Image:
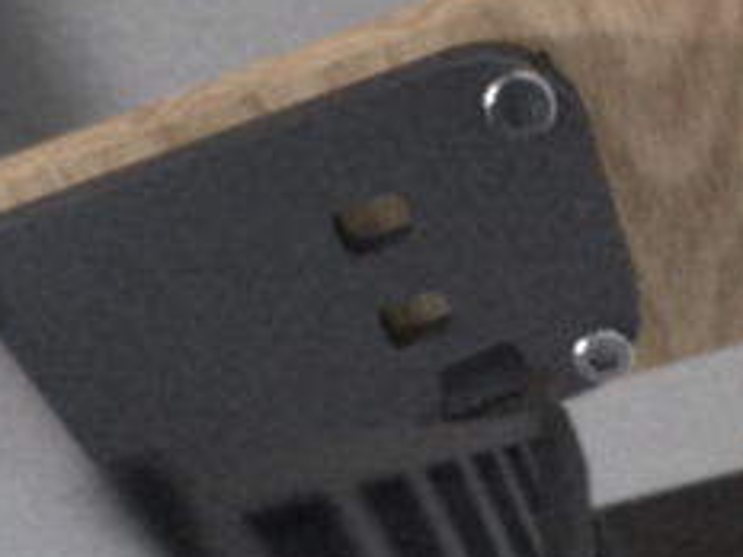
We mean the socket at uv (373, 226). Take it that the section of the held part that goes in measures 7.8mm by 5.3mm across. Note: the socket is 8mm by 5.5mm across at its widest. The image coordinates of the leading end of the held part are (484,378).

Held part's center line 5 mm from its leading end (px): (490,409)
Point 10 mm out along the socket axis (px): (364,274)

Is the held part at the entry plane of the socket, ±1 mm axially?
No
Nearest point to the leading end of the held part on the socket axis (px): (343,378)
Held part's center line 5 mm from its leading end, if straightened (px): (483,412)
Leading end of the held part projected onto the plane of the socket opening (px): (489,226)

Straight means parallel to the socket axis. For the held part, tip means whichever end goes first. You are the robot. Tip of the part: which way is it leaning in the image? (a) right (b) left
b

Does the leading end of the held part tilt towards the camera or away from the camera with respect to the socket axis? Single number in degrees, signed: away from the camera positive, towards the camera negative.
+4
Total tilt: 7 deg
